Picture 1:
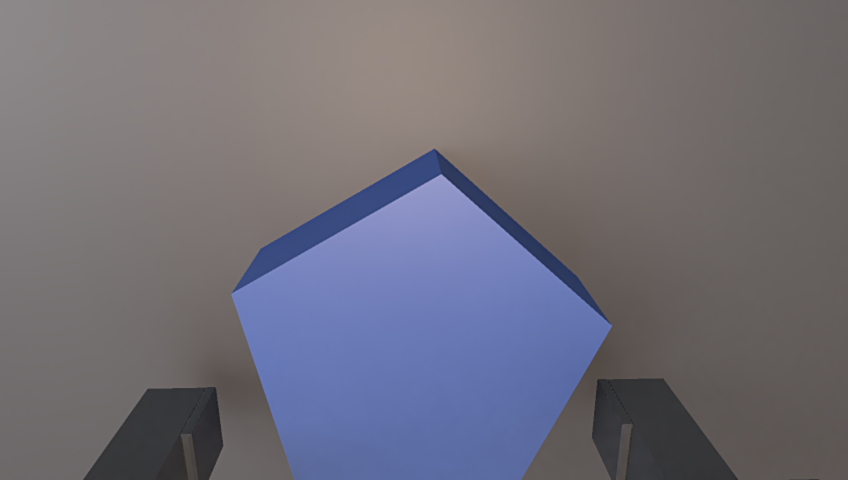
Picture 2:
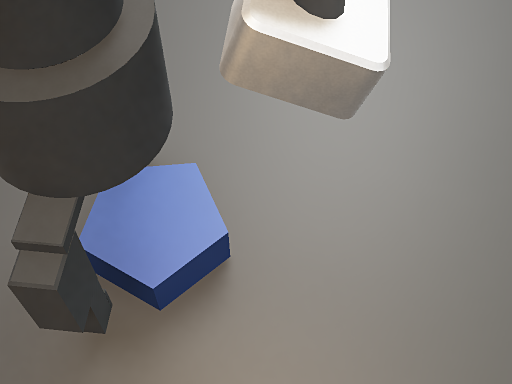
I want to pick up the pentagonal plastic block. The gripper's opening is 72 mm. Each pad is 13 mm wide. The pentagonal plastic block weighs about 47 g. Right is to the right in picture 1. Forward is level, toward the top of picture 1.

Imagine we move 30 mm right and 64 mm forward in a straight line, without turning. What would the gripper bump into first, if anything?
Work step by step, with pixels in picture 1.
Path of the gripper's tip: [408, 412] to [594, 71]
Height above the table: 8 mm to 8 mm
After 22 mm, a finger hits the pentagonal plastic block at [240, 320].
Answer: The pentagonal plastic block
